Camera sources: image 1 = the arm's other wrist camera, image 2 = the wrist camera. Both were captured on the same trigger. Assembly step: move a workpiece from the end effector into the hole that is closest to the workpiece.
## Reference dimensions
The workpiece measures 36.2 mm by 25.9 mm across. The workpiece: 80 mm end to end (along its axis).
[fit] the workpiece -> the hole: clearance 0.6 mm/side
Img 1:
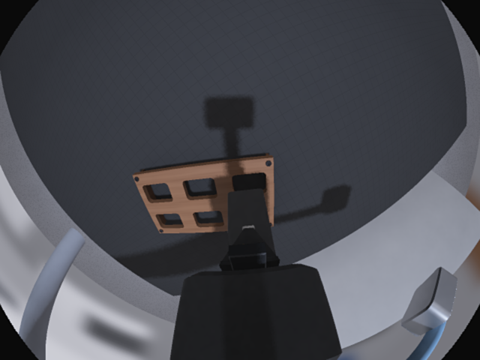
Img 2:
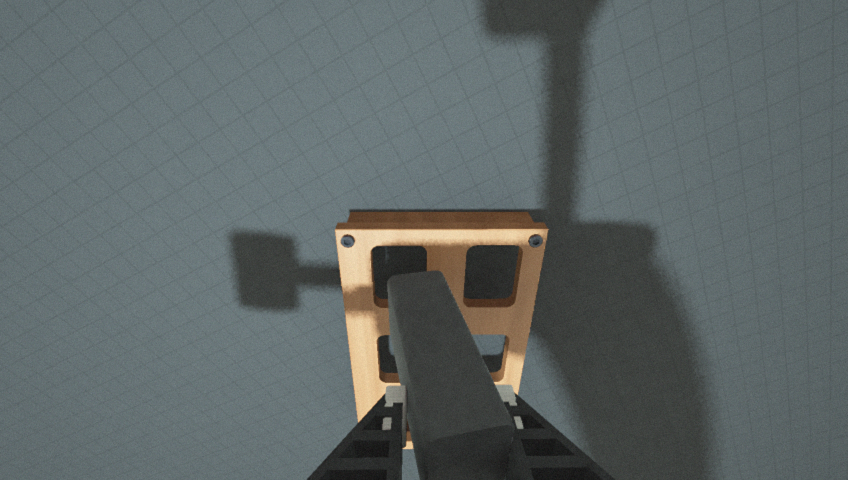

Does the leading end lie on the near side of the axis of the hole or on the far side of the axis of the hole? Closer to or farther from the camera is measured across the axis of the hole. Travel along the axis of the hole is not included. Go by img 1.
Far side
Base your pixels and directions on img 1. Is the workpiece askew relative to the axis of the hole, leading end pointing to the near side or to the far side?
Near side
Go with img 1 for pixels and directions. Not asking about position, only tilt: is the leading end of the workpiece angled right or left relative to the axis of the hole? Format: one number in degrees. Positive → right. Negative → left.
-1
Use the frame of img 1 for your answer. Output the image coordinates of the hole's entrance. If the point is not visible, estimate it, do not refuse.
[249, 184]
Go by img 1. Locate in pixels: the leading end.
[246, 198]
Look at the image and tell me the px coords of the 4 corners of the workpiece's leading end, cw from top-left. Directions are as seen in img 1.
[227, 192], [262, 188], [262, 204], [231, 207]
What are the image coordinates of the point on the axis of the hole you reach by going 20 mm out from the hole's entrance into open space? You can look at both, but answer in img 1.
[250, 195]
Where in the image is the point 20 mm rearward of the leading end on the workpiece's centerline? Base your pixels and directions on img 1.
[247, 213]
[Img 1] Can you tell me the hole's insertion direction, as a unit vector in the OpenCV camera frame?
[-0.01, -0.49, 0.87]
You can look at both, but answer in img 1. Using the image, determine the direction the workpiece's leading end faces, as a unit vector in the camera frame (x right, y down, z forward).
[-0.05, -0.65, 0.76]
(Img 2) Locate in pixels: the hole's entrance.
[399, 278]
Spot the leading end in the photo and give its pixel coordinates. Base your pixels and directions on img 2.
[415, 304]
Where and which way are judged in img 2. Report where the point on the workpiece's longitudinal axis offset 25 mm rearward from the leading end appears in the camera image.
[427, 340]
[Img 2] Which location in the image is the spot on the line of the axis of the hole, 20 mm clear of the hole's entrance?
[397, 303]
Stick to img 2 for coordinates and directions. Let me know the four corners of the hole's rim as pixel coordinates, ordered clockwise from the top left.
[369, 245], [427, 245], [426, 307], [374, 308]
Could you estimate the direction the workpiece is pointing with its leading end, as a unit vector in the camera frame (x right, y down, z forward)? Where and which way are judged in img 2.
[-0.21, -0.47, 0.86]
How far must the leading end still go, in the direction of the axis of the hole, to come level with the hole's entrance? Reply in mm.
13.7 mm
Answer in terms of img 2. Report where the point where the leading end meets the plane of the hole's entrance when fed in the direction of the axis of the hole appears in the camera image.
[415, 286]
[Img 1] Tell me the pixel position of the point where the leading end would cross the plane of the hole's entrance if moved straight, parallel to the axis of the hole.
[245, 191]
